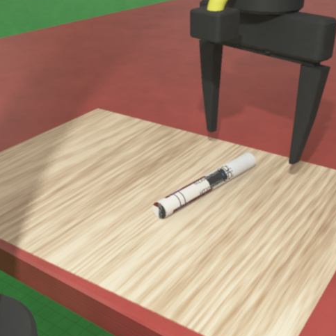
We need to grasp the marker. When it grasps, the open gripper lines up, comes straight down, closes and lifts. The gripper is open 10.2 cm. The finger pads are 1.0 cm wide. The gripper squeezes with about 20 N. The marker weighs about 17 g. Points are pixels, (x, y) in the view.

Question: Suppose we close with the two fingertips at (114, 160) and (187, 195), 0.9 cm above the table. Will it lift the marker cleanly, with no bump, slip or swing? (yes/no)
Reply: no
